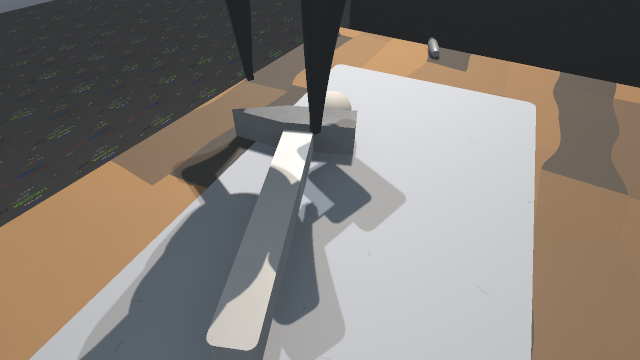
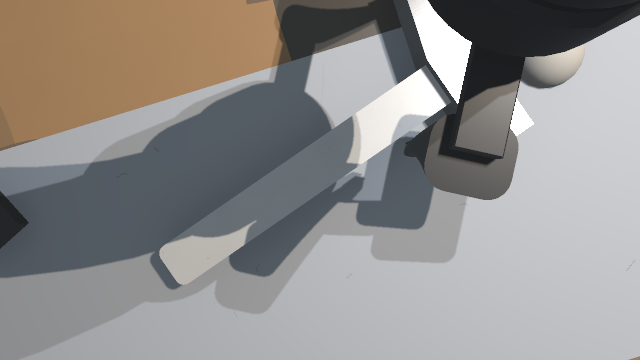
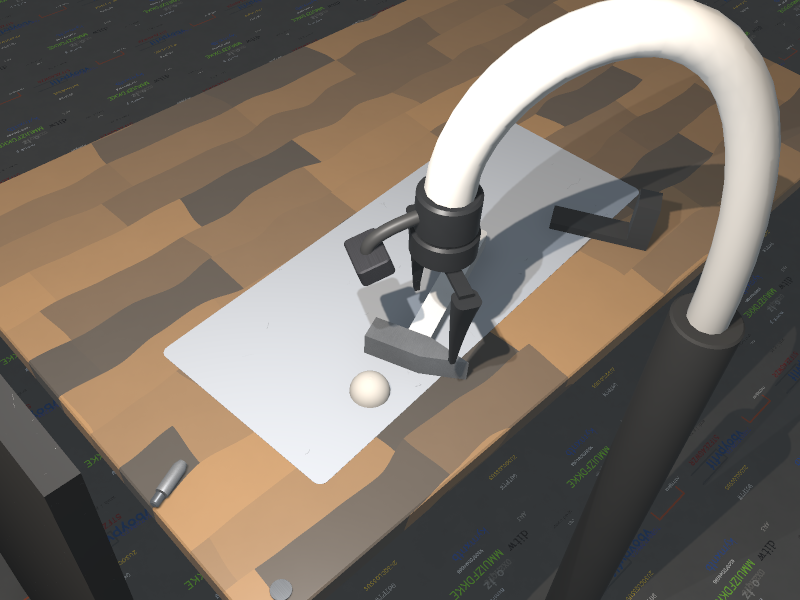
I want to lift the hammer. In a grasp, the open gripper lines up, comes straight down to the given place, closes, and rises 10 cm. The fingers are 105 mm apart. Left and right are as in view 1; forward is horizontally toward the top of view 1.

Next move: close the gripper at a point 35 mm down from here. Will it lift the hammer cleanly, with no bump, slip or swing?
No.
